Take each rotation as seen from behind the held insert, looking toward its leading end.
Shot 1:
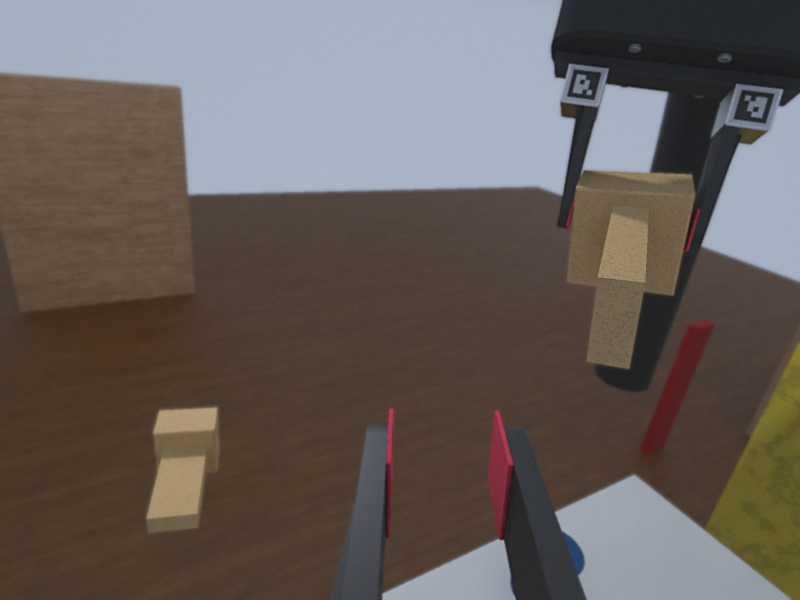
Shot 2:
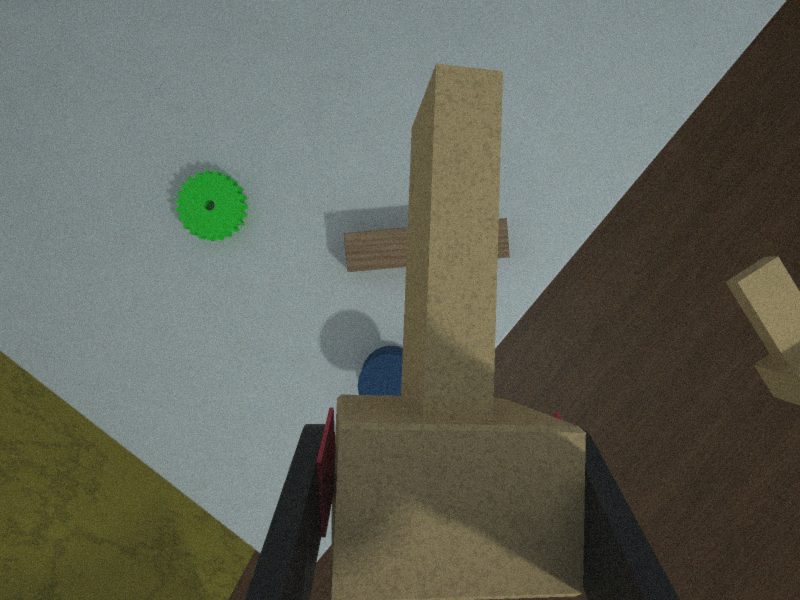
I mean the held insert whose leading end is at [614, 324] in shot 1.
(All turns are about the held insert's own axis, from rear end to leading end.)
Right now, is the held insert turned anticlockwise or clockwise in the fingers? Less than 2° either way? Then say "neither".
Clockwise
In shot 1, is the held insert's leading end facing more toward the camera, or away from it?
Toward
